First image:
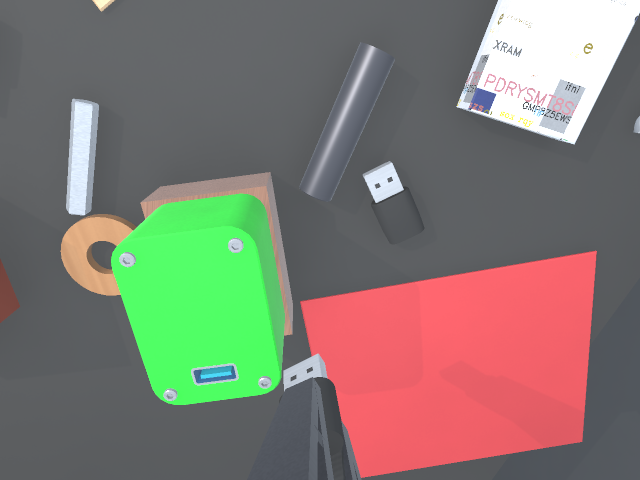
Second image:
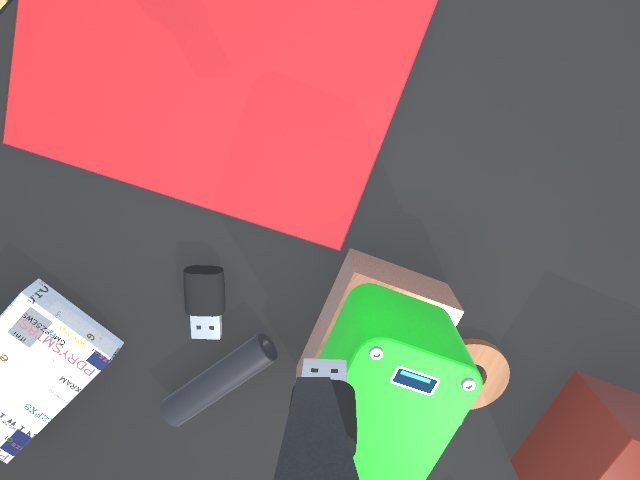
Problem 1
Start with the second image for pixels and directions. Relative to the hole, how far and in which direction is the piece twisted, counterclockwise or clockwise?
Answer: It's twisted 21° counterclockwise.
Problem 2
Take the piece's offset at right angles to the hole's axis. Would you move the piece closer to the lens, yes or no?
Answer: No
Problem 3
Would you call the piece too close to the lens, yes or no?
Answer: Yes
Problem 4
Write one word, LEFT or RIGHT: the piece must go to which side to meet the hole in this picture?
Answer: RIGHT
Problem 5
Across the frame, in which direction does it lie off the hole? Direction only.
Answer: left
